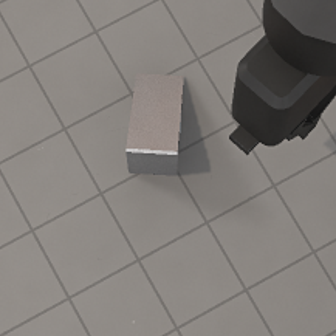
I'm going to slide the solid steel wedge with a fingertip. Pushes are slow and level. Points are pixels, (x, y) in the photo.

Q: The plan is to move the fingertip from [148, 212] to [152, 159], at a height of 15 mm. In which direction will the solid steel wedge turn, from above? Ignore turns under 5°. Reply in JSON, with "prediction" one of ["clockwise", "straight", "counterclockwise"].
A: {"prediction": "straight"}
